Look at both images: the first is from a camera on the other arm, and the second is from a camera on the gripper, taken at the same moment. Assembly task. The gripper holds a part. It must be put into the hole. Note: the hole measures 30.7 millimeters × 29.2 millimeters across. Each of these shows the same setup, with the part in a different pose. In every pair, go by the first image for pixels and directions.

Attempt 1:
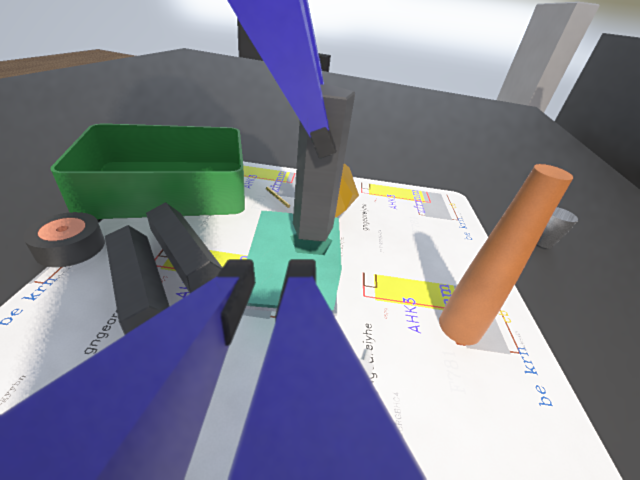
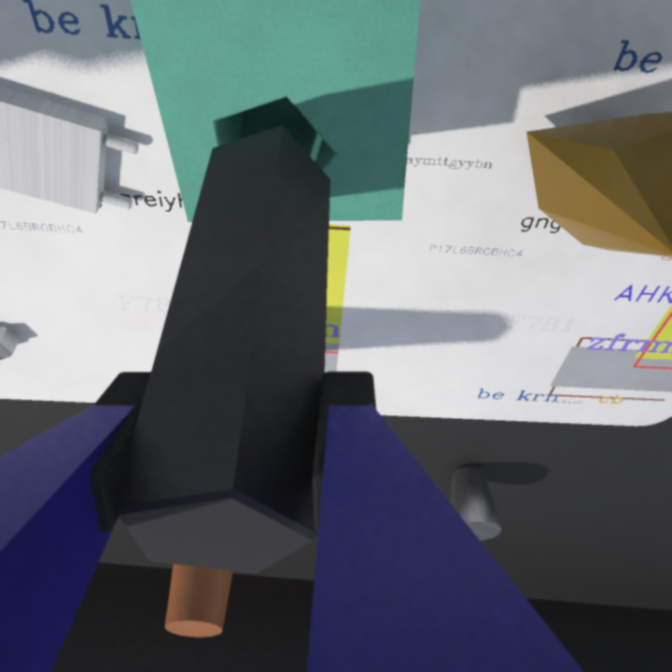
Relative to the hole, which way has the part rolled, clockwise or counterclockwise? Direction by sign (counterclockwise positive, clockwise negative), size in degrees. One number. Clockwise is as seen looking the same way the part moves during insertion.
0.0
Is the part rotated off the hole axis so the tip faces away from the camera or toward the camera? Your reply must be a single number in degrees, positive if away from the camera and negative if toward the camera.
0.0
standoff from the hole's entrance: 10.1 mm

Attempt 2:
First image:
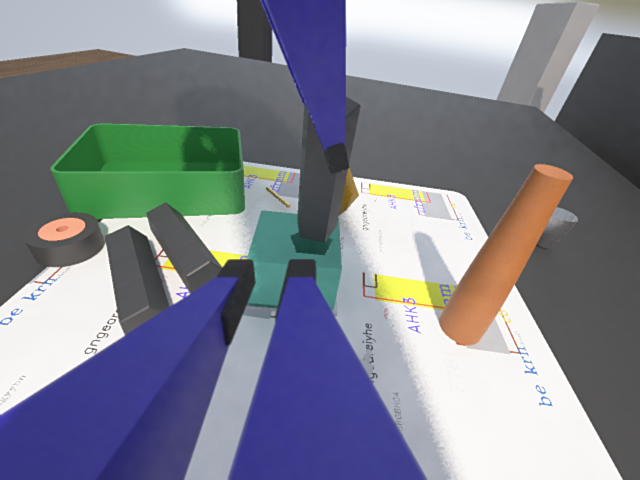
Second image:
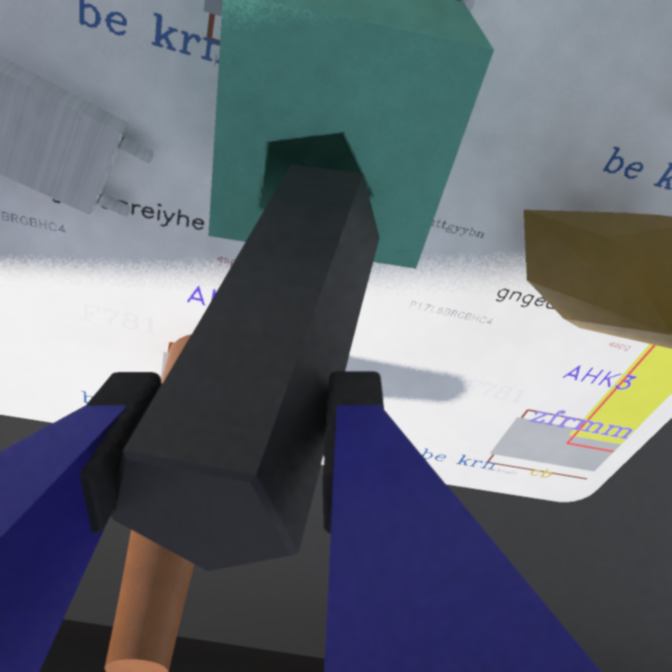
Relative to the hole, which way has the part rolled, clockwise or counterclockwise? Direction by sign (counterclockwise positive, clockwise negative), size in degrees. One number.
-8.9
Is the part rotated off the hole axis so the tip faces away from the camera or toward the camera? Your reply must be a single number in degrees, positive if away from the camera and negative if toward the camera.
11.6
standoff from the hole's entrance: 9.4 mm

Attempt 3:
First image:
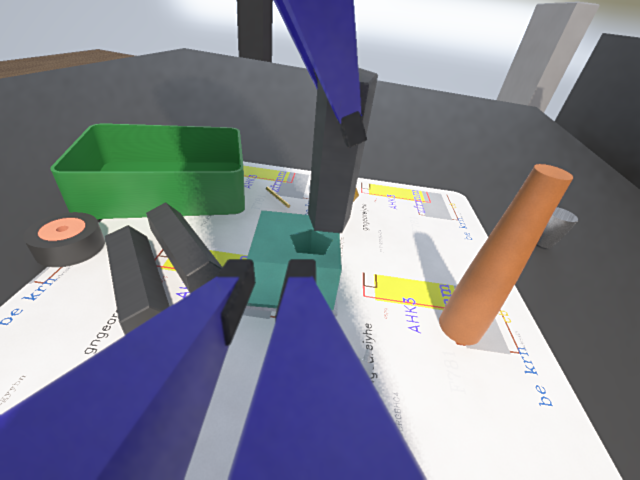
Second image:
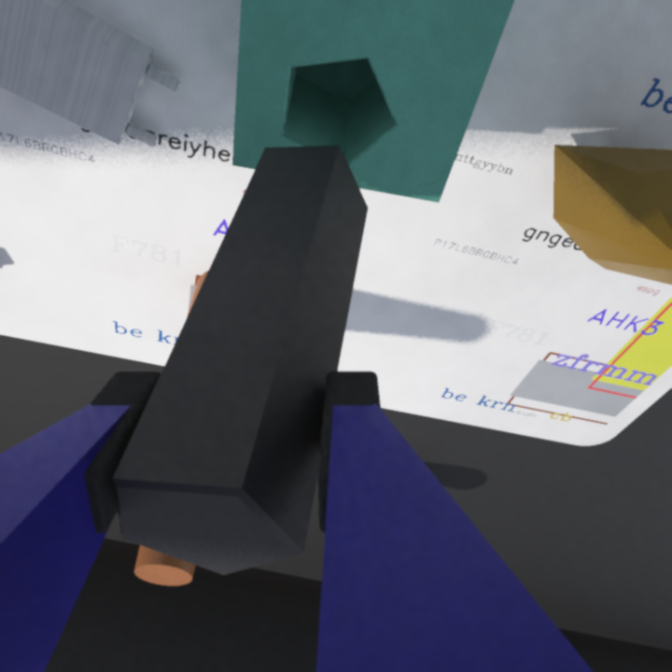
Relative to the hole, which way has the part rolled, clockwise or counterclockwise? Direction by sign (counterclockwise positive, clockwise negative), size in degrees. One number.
-1.3
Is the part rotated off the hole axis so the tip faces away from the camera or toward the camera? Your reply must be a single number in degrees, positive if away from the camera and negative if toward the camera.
6.0
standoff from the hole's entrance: 21.9 mm

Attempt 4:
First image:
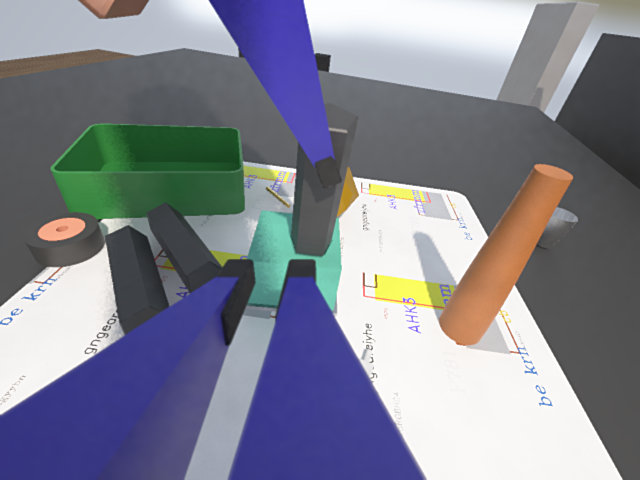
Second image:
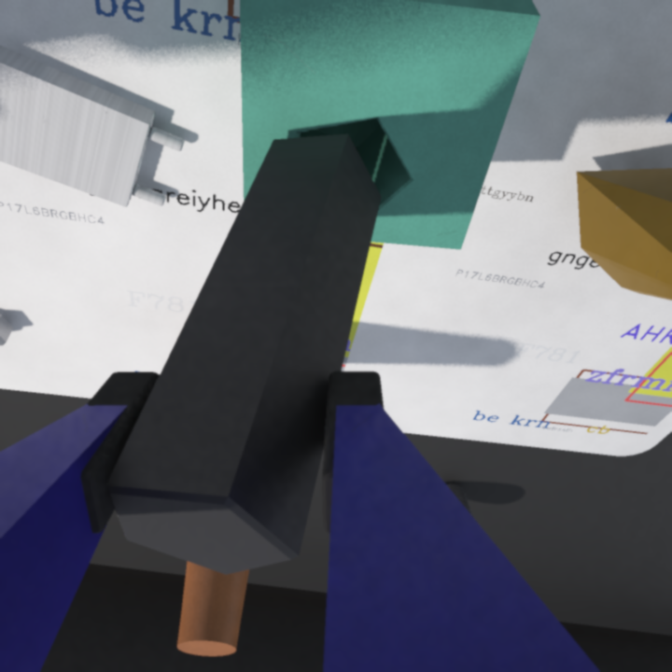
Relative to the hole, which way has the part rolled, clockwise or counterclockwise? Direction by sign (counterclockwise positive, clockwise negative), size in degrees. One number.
-1.8
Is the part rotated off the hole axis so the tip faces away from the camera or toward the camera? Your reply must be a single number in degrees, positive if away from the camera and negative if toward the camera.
9.9
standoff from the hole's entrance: 4.9 mm

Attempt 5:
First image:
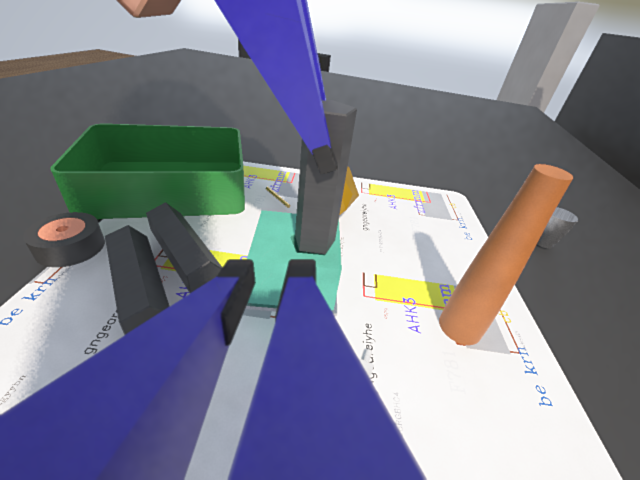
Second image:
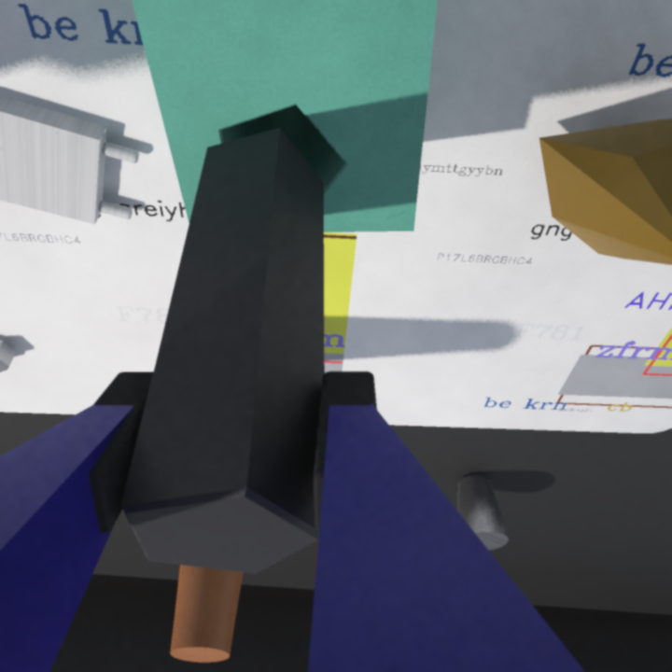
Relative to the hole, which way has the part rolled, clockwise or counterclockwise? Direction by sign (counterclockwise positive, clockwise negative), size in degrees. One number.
-3.8
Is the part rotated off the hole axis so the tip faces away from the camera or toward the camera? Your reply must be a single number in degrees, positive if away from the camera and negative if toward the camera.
-0.9
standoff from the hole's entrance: 3.0 mm
